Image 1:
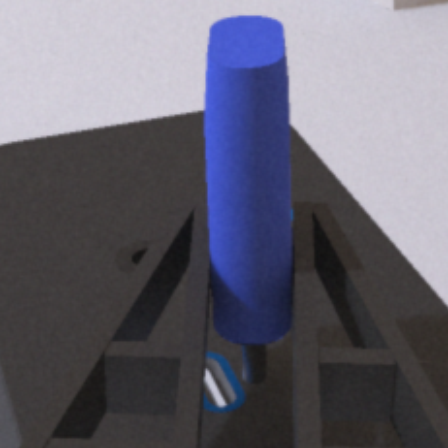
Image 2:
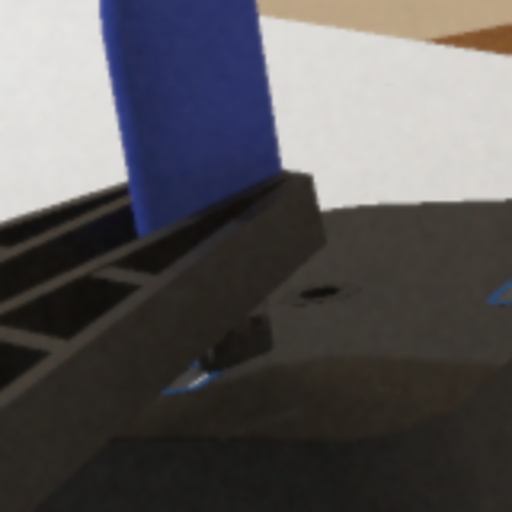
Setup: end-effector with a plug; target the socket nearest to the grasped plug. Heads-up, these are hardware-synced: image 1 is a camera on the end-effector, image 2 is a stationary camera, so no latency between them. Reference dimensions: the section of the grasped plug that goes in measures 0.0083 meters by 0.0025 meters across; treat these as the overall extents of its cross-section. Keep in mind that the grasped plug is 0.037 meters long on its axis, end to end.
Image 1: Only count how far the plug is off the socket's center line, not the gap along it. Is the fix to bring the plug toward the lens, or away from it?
Toward the lens, 1.3 mm.

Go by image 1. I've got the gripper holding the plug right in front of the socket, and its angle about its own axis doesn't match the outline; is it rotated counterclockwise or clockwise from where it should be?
It's rotated 20° clockwise from where it should be.

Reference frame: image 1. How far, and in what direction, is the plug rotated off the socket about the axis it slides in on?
20 degrees clockwise

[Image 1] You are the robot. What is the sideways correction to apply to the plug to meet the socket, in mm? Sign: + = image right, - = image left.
-4.6 mm
